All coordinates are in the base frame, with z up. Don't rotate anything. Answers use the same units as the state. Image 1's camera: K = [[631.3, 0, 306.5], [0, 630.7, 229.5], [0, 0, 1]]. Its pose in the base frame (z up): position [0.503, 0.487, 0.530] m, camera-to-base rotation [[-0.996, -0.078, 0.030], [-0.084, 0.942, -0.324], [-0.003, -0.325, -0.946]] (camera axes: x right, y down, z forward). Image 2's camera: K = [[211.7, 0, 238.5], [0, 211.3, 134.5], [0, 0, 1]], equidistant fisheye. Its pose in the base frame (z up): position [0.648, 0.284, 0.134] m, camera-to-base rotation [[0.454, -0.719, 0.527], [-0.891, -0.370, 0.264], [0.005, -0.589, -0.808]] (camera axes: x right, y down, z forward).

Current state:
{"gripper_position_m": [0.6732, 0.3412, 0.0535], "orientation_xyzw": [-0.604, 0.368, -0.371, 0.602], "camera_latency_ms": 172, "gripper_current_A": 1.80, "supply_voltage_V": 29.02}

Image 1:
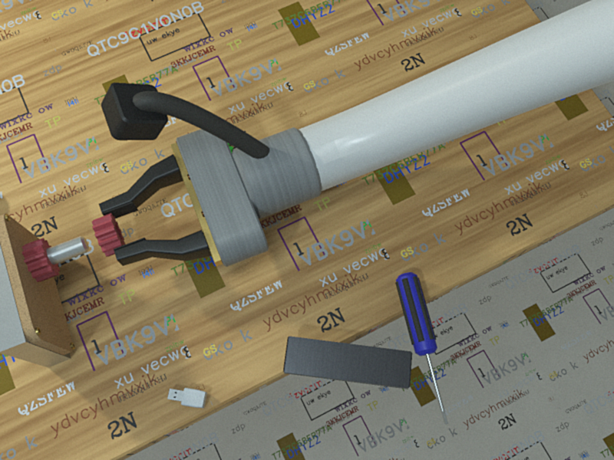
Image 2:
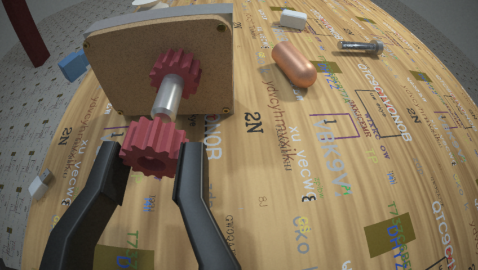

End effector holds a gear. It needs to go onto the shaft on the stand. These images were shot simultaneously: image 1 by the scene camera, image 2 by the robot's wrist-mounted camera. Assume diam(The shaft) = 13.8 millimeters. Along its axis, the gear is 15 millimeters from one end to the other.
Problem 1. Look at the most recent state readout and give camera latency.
172 ms
